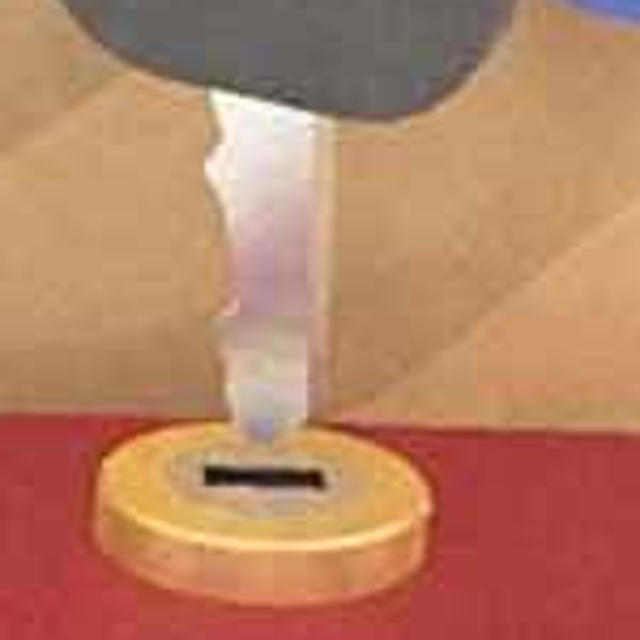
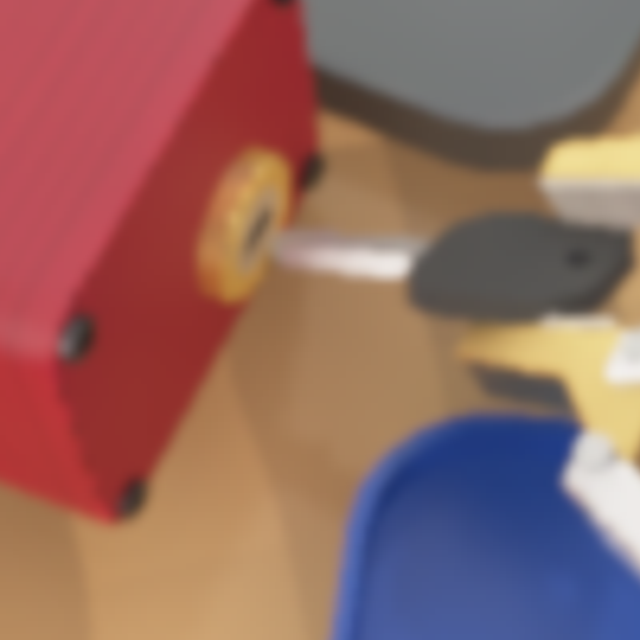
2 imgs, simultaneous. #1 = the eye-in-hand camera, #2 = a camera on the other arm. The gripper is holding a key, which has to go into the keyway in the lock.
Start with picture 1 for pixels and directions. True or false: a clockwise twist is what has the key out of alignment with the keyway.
True
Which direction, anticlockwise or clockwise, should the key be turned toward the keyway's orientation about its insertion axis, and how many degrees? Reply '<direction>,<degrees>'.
anticlockwise,29.8
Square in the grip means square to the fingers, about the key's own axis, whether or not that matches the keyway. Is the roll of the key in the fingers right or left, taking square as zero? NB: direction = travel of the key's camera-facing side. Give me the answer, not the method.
left
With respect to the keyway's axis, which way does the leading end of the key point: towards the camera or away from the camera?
away
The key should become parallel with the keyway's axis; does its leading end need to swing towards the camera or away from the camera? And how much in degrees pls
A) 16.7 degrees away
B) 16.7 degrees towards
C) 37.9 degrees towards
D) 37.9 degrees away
B
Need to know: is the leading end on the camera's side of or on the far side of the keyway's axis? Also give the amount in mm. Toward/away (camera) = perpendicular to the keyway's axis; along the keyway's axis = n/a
far side, 1.7 mm
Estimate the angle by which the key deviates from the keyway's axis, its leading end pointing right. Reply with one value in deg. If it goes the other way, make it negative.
+3.1
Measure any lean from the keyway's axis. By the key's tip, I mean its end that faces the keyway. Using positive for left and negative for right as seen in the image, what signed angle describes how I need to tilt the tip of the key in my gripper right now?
3.1°
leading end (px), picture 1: (265, 430)
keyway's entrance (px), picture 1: (263, 478)
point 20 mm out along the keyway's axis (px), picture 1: (286, 163)
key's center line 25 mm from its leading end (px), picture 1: (267, 66)
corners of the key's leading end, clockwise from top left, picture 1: (260, 414), (290, 422), (270, 446), (240, 437)
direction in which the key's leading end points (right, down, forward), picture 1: [0.05, 0.70, 0.71]
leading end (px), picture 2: (275, 243)
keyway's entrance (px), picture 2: (257, 230)
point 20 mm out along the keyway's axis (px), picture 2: (388, 275)
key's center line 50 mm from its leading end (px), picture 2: (610, 274)
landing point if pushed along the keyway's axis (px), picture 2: (258, 237)
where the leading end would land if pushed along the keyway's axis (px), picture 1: (262, 468)
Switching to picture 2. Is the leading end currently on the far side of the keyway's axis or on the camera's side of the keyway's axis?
far side
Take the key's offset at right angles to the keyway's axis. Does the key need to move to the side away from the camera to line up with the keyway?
No
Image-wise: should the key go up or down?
Up
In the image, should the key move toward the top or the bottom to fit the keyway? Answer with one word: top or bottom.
top
